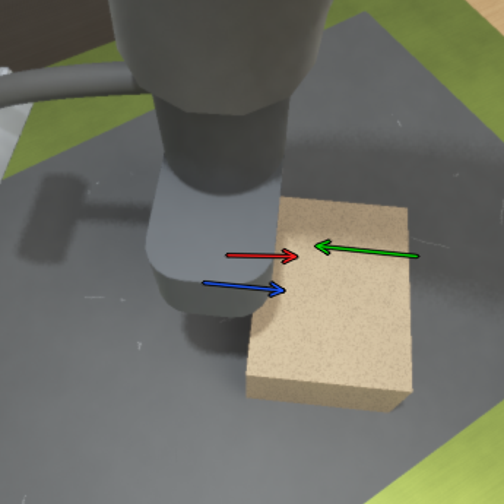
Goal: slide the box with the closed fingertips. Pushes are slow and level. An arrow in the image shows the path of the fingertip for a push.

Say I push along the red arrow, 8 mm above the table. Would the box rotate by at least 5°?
Yes
